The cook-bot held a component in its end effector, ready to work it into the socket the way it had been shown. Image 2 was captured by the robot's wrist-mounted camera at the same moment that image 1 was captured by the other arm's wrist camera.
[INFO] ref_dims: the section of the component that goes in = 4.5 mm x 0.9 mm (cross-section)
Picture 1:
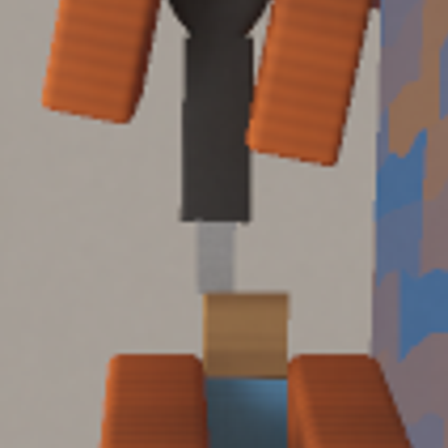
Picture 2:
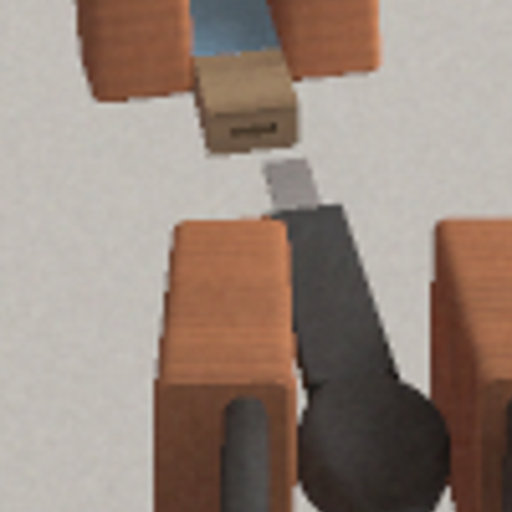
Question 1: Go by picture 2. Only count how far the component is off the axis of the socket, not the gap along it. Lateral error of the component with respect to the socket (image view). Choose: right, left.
Right
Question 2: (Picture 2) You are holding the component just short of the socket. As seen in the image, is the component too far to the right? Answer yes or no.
Yes
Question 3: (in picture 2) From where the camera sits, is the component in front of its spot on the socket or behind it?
behind
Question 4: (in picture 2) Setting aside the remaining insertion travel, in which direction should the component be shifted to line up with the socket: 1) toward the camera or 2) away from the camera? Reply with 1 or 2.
1
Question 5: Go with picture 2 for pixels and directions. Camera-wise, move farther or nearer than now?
Nearer
